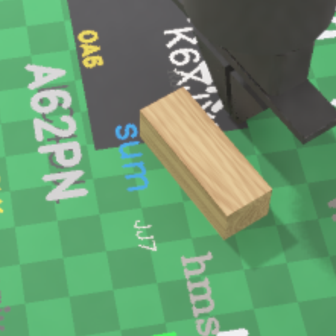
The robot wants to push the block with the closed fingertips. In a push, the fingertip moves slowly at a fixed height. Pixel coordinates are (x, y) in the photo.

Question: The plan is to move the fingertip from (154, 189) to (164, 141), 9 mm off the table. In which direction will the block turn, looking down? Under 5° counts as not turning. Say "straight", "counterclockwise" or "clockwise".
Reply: clockwise

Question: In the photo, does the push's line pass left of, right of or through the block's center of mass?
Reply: Left of it

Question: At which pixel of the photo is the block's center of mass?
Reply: (203, 161)

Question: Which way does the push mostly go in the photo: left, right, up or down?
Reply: up
